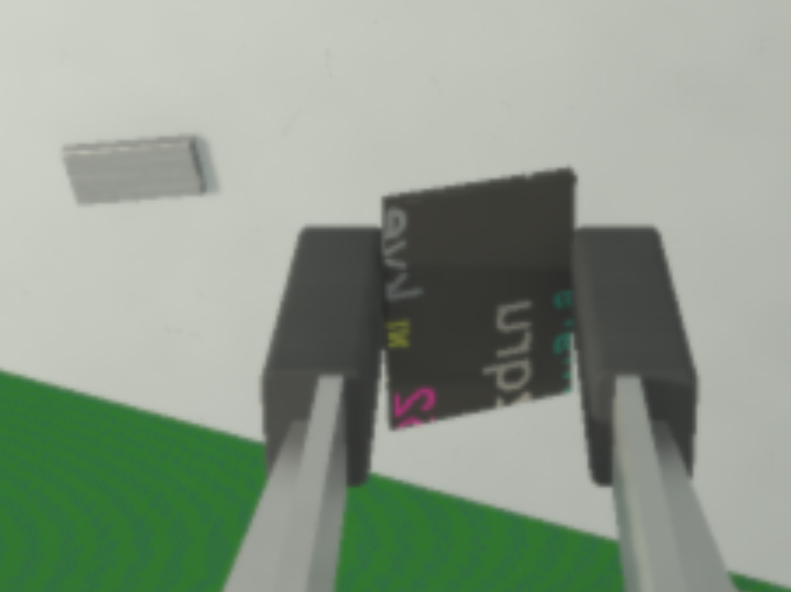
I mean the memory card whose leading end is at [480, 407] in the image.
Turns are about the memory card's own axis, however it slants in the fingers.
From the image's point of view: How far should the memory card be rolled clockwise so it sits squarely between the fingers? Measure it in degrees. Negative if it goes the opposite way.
16
